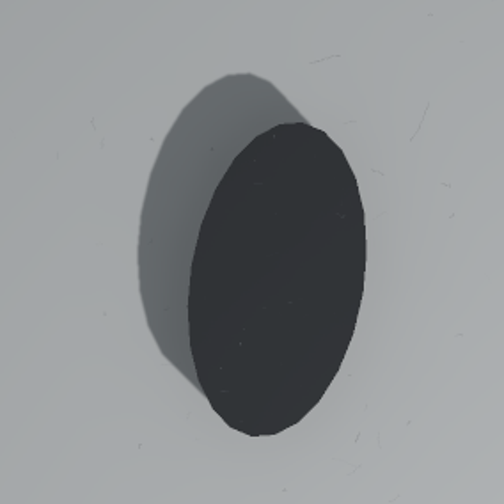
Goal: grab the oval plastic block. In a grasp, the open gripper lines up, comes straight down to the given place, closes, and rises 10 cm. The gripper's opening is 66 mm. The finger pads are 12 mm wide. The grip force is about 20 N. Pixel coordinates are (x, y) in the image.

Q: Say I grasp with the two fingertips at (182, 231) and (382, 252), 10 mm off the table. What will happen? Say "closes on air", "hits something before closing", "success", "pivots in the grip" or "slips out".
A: success
